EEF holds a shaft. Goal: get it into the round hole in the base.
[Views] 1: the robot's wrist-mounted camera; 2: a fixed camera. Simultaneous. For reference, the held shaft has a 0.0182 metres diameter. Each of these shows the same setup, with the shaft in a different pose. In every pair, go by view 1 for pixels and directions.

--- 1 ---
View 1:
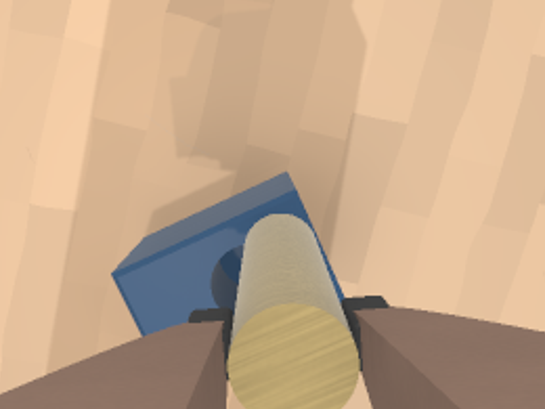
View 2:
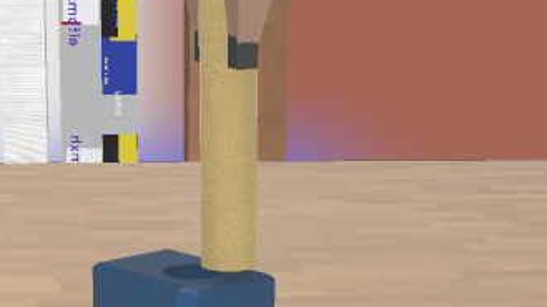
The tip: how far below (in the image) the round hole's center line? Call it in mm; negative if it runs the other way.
-9.7
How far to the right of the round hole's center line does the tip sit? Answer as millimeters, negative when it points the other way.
+7.1
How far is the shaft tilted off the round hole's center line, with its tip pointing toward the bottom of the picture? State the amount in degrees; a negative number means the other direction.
-1
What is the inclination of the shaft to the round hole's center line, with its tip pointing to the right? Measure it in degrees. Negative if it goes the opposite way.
0
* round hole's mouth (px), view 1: (251, 284)
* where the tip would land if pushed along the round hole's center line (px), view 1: (280, 247)

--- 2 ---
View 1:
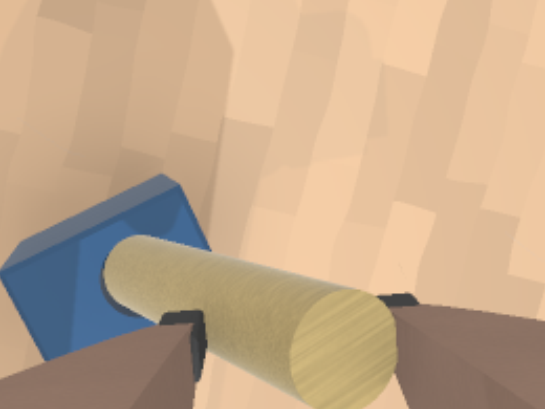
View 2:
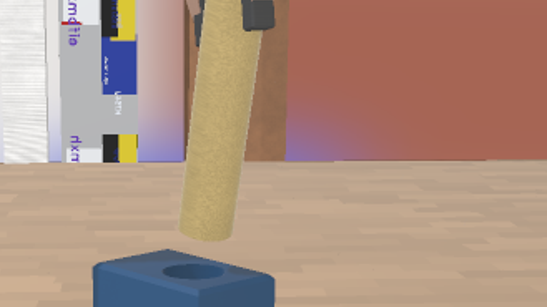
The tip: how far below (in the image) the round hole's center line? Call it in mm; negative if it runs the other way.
-4.1
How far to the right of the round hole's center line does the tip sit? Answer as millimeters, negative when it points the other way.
-0.7
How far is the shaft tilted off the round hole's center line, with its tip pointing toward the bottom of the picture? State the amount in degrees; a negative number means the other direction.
+2
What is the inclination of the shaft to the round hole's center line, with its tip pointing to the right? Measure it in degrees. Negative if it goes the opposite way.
-16
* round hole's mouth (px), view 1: (140, 278)
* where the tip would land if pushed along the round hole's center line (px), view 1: (137, 263)

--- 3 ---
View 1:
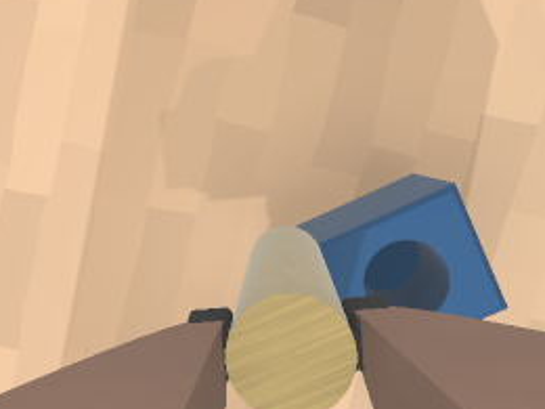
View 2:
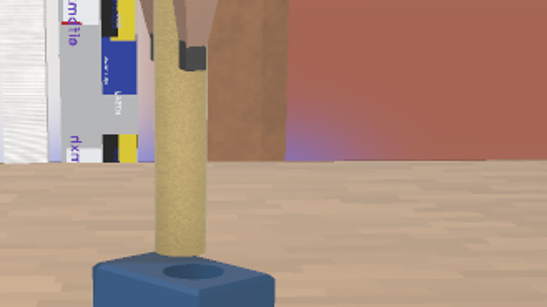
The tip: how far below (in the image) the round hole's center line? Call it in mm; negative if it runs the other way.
-4.7
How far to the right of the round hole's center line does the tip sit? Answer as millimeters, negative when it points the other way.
-29.9
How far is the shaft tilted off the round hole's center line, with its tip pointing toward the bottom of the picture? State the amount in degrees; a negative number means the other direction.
0
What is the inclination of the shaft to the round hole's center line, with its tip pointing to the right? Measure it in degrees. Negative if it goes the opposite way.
0
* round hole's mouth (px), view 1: (406, 282)
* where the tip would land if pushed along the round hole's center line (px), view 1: (285, 261)
